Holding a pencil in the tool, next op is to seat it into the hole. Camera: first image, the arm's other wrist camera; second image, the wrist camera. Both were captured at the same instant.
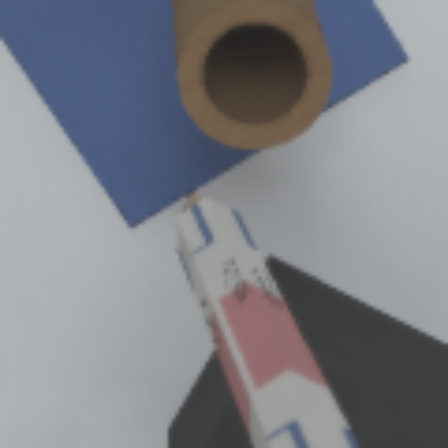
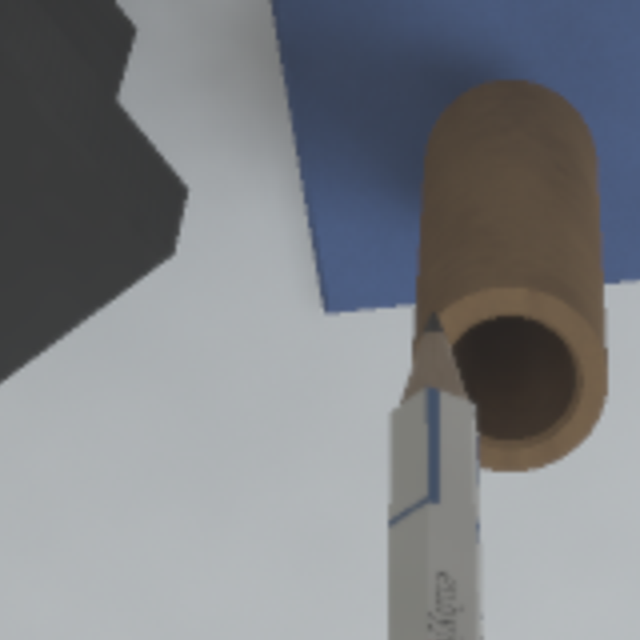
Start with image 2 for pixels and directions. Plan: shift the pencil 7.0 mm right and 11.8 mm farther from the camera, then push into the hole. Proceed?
No. Swing the pencil's rear end 6 degrees closer to the camera, pivoting on its leading end. Then make that move, and push it straight in.
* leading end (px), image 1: [191, 195]
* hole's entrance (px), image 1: [255, 75]
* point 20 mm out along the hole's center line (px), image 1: [264, 122]
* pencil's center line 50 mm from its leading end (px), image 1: [247, 319]
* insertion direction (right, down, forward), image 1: [-0.08, -0.31, 0.95]
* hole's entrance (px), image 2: [509, 382]
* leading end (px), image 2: [433, 316]
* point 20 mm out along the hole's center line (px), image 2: [508, 488]
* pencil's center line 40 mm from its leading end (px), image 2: [435, 599]
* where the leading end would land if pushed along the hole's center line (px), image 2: [437, 257]
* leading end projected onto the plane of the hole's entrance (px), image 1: [188, 165]
